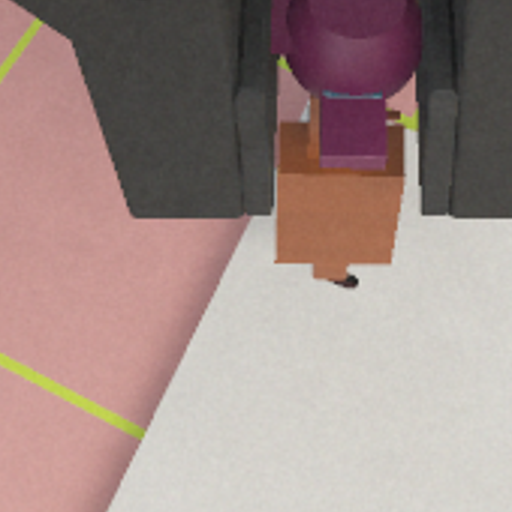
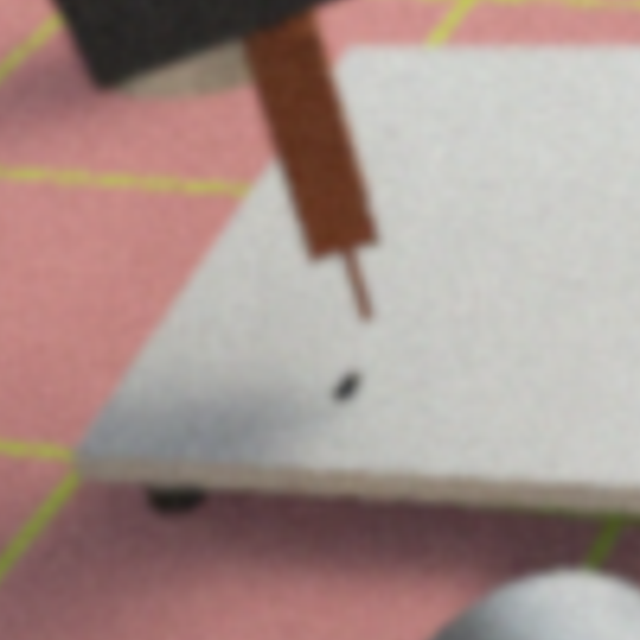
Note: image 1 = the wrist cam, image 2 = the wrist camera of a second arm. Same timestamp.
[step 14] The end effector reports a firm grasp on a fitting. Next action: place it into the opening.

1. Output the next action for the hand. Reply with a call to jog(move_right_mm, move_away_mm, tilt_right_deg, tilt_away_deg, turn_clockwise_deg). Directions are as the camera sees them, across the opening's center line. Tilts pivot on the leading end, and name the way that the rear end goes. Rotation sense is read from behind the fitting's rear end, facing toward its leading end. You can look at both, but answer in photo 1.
jog(1.0, 2.5, -3, -7, 23)
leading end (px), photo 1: (329,275)
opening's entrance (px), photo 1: (339,277)
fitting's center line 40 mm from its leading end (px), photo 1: (351,52)
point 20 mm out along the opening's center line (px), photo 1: (338,204)
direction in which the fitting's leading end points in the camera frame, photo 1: [-0.07, 0.56, 0.83]
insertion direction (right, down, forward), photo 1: [-0.02, 0.46, 0.89]
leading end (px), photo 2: (366,311)
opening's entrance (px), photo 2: (347,386)
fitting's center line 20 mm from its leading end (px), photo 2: (295,78)
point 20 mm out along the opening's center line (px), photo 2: (307,164)
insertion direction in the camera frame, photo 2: [0.11, 0.76, 0.64]
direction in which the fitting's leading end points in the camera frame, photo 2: [0.23, 0.77, 0.60]
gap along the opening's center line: 7.1 mm
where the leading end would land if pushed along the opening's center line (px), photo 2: (379,387)
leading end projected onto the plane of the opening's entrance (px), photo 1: (329,299)
